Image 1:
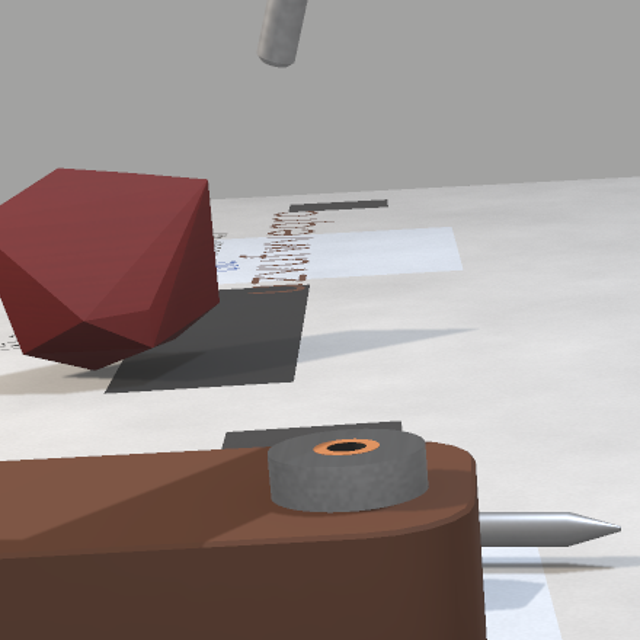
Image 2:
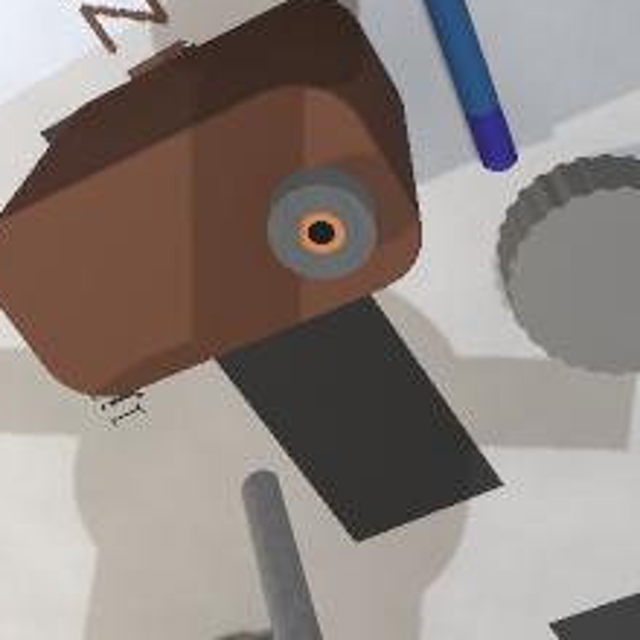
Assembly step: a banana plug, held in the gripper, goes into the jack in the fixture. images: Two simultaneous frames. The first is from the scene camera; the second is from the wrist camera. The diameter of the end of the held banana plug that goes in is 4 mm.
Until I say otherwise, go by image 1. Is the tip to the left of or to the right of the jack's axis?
Left
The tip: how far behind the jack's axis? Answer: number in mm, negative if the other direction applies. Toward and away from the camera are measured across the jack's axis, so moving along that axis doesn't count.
+3
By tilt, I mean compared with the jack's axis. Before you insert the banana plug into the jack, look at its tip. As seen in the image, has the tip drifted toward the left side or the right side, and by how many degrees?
The left side, 16 degrees
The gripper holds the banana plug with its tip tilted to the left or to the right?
The tip is tilted to the left.
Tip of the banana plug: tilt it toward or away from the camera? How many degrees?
Toward, 12°
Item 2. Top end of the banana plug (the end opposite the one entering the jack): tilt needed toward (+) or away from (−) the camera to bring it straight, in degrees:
-12°
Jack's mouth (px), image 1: [346, 447]
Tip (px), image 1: [274, 62]
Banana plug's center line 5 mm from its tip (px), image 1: [284, 16]
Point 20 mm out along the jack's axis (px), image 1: [331, 263]
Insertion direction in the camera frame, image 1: [0.04, 0.96, 0.29]
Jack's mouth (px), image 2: [321, 232]
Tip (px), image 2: [258, 480]
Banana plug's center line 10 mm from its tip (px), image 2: [284, 582]
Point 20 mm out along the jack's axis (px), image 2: [316, 331]
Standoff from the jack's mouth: 41 mm
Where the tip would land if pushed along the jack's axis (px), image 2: [288, 231]
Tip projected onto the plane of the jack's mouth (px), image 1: [307, 443]
